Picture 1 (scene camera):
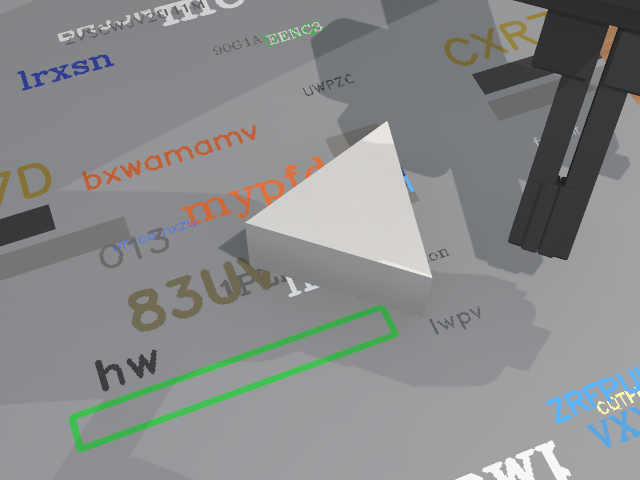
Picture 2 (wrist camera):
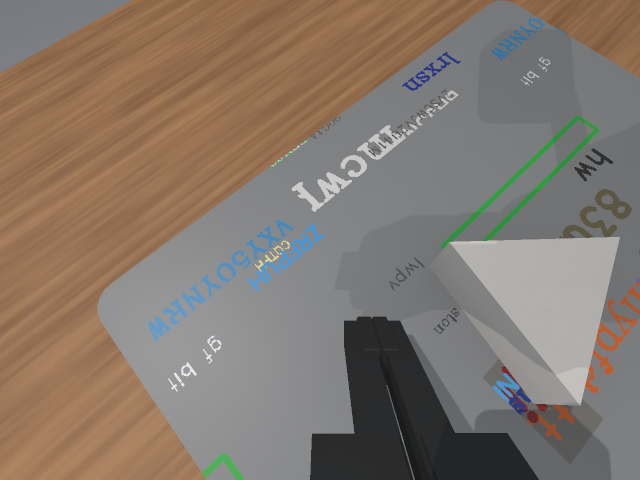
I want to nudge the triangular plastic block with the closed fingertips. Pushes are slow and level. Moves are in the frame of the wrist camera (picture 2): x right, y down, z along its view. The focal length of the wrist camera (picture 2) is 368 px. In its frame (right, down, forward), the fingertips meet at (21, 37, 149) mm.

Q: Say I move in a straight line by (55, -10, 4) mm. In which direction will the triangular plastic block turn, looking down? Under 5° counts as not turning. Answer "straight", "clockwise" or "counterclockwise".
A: straight
